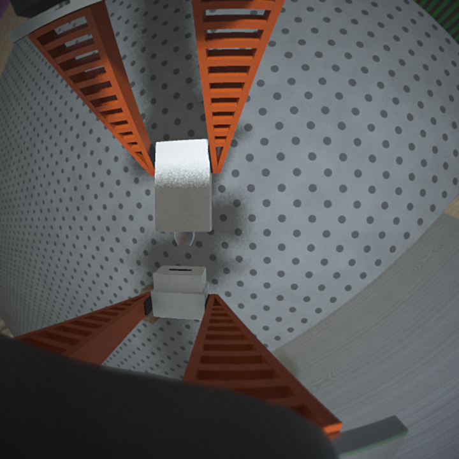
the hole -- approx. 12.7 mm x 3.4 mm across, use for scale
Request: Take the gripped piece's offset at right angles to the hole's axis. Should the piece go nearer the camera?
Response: Yes
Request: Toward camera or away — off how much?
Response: 11.4 mm away from the camera.
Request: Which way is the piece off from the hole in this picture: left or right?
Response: right
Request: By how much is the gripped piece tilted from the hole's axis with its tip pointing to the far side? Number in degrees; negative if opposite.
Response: -3
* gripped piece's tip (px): [184, 245]
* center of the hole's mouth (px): [180, 269]
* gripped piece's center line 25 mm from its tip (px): [183, 200]
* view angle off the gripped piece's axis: 82°
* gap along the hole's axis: 11.0 mm
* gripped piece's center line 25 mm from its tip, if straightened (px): [183, 200]
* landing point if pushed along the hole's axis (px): [185, 264]
